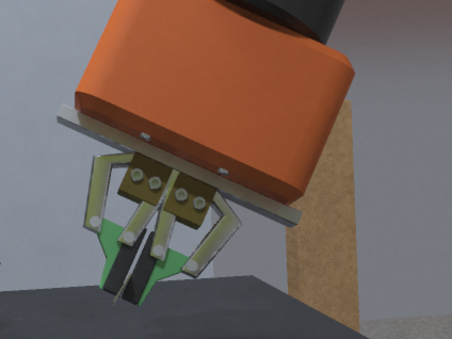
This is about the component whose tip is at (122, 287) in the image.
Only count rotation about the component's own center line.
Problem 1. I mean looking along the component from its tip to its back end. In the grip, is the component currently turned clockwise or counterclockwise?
Clockwise

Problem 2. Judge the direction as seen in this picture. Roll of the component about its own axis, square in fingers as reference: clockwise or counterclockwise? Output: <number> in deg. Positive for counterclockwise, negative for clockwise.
-8
